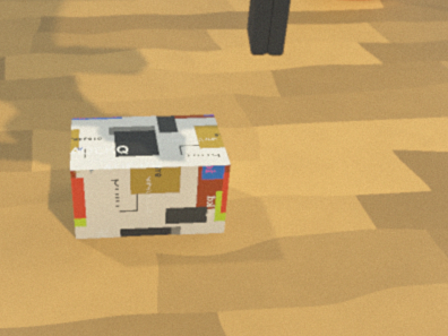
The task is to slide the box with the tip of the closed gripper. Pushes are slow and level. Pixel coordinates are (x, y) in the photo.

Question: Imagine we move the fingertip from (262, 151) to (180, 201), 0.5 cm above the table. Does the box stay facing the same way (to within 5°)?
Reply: No.
